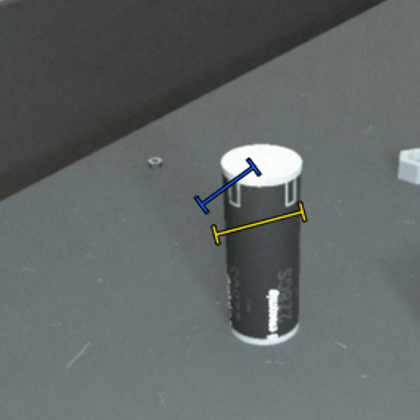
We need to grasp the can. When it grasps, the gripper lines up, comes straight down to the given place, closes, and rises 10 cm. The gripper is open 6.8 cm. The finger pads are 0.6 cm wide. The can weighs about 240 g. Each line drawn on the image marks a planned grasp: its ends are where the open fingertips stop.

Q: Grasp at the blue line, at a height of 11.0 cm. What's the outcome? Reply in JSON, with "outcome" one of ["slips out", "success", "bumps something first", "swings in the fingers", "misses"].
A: {"outcome": "slips out"}
